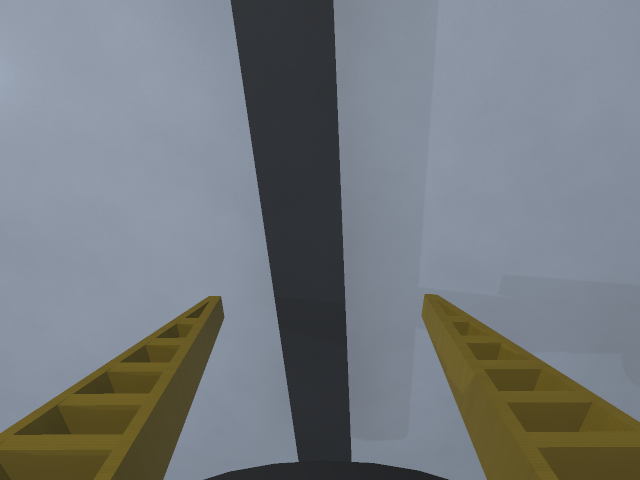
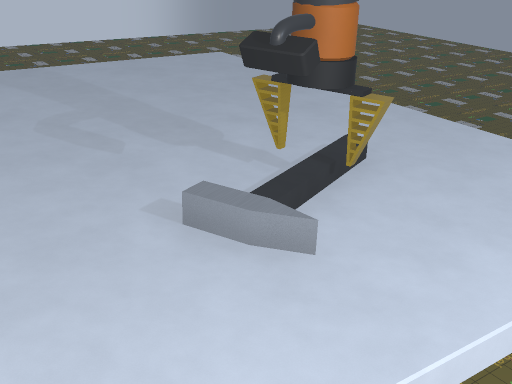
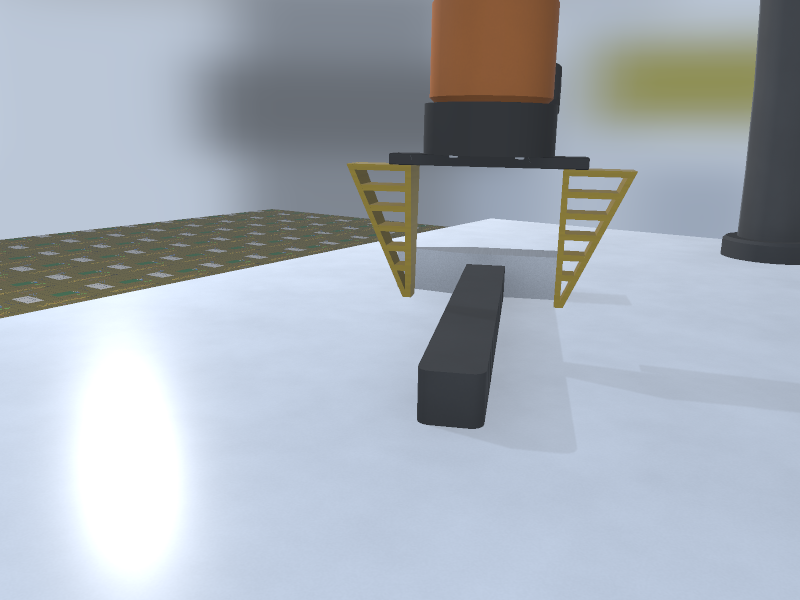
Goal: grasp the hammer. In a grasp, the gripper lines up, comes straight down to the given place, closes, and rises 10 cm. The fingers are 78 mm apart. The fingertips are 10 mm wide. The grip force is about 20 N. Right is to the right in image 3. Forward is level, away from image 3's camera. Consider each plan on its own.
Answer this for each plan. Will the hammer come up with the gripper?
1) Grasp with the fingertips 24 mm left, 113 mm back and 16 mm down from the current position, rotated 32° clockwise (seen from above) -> No.
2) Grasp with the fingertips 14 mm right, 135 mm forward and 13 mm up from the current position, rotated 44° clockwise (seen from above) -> No.
